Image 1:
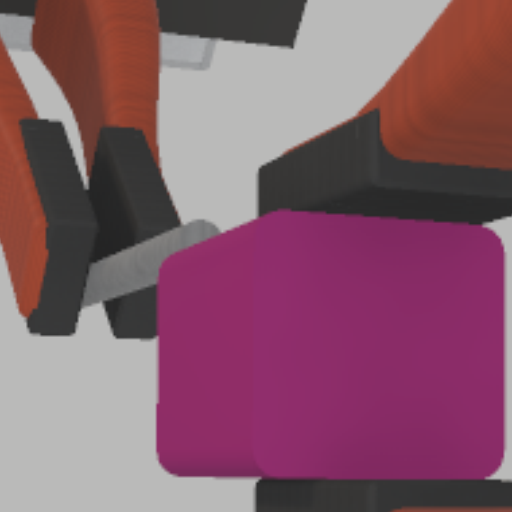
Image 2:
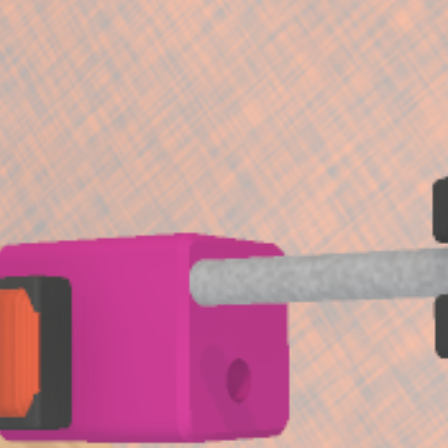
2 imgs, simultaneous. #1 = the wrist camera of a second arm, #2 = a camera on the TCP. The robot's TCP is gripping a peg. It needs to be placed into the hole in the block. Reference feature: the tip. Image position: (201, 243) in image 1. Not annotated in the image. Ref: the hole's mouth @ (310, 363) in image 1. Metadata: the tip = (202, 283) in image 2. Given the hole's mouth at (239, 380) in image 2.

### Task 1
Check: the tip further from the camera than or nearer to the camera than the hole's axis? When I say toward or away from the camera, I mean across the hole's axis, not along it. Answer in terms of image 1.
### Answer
Nearer
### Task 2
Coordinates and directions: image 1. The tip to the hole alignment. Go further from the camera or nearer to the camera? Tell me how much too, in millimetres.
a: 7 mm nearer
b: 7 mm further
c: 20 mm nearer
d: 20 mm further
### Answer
b
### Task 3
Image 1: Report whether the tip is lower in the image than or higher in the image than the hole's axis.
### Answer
Higher
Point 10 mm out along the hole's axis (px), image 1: (277, 368)
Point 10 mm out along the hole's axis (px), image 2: (307, 379)
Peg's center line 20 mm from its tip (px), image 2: (350, 276)
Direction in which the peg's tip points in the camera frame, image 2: [-0.89, 0.02, 0.45]
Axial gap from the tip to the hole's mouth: 4 mm
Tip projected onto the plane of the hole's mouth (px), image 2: (174, 284)
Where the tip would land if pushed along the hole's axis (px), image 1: (213, 238)
